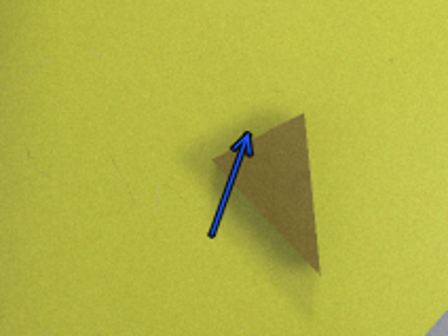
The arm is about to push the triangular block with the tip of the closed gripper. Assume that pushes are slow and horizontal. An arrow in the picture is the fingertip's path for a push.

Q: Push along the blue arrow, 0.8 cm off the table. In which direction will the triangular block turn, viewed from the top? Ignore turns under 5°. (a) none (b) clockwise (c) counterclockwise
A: b
